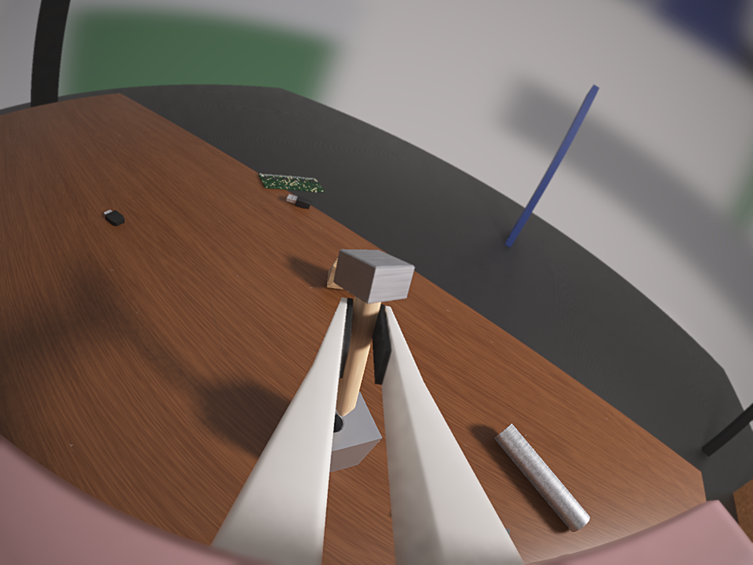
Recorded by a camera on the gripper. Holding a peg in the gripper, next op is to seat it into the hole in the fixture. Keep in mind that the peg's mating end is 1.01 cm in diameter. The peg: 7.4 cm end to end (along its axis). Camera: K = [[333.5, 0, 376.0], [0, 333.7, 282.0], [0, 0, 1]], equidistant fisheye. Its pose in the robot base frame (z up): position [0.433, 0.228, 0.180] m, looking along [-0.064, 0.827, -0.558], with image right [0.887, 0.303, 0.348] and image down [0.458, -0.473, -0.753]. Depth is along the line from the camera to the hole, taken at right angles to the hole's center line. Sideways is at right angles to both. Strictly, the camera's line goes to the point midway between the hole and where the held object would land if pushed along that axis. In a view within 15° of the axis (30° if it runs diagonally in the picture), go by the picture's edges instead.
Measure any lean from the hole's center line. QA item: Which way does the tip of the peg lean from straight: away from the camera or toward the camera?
The tip leans 15° toward the camera.
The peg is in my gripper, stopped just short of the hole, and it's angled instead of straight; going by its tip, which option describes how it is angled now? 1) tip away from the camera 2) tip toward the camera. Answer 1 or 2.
2
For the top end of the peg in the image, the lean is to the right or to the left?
left
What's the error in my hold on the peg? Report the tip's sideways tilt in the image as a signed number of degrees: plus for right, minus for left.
13°
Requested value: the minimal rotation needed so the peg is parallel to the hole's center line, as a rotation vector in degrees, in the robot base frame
[16, 12, 0]
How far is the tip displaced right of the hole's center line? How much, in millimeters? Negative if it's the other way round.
1.9
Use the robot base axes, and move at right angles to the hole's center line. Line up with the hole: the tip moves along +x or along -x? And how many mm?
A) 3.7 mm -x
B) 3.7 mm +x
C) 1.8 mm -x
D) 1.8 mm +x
C
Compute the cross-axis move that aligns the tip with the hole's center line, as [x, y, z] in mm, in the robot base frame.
[-1.8, 0.6, 0.0]
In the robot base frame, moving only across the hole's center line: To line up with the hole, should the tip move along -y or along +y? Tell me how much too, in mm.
+y, 0.6 mm
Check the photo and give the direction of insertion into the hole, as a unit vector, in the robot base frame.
[0.00, 0.00, -1.00]
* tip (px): (341, 413)
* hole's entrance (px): (332, 421)
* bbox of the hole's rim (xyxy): [321, 412, 343, 431]
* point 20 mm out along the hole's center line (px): (344, 401)
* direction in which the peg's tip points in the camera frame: [-0.22, 0.93, 0.29]
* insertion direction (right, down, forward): [-0.35, 0.75, 0.56]
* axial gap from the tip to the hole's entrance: 11.1 mm
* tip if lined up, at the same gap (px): (338, 410)
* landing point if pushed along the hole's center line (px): (335, 424)
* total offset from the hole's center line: 1.9 mm
